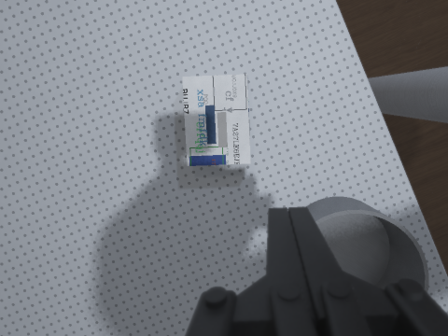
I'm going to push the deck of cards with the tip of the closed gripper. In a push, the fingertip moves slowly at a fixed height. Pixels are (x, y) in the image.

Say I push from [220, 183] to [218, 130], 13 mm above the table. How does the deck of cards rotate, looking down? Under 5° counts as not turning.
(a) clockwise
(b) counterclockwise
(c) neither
c
